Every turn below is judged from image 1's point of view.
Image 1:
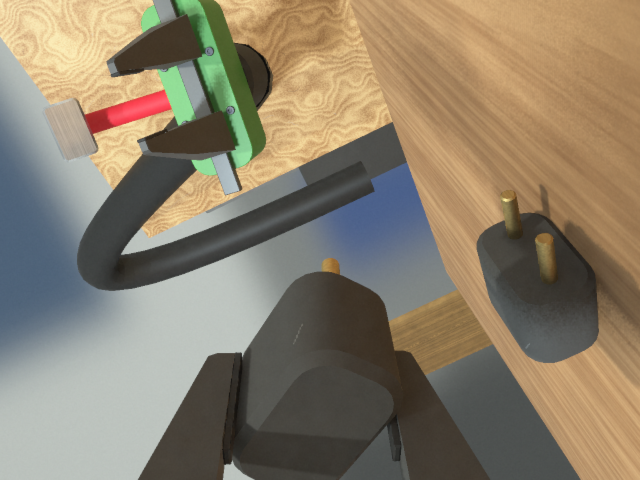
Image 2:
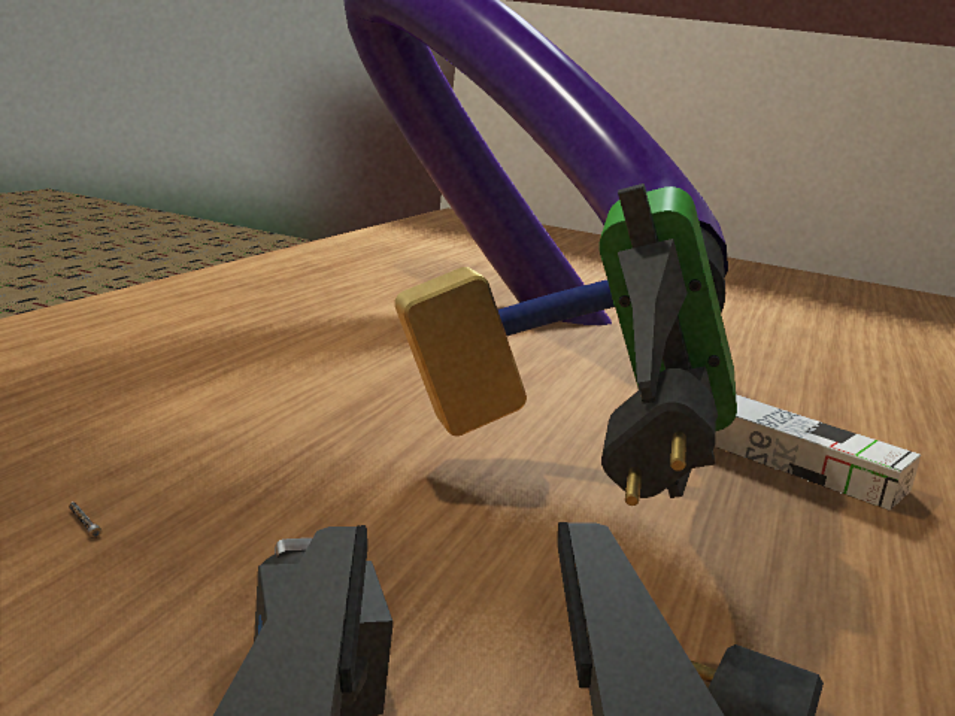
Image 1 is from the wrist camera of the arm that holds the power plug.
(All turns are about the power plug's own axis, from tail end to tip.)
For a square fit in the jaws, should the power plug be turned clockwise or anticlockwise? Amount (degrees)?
30 degrees anticlockwise
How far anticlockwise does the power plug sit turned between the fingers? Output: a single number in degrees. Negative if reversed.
-30
